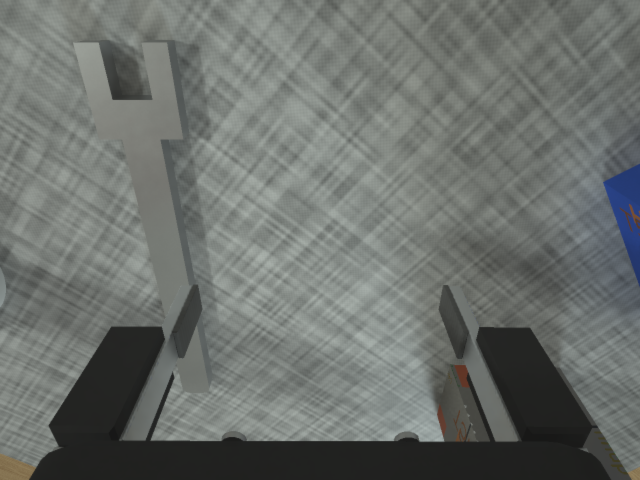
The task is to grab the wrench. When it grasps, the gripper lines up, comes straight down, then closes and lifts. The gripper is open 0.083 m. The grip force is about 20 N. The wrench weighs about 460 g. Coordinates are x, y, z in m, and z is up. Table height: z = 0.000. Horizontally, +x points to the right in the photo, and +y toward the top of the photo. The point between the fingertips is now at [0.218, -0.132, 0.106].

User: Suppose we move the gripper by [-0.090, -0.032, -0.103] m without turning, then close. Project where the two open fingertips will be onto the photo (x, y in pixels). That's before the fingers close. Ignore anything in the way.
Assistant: [101, 232] and [240, 232]

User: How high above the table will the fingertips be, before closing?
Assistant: 0.003 m

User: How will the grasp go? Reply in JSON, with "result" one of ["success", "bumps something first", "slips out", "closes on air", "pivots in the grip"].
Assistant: {"result": "success"}

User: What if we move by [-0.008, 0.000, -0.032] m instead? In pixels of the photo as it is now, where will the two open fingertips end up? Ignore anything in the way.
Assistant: [199, 249] and [401, 249]

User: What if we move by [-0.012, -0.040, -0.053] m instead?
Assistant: [213, 295] and [378, 295]

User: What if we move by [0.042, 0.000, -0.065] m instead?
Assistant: [322, 212] and [494, 213]

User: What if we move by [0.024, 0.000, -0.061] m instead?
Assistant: [283, 216] and [459, 216]

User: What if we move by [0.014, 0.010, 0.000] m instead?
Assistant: [239, 272] and [488, 273]

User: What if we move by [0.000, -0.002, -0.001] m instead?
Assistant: [202, 300] and [438, 300]

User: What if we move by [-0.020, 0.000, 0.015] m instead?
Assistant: [125, 324] and [388, 325]
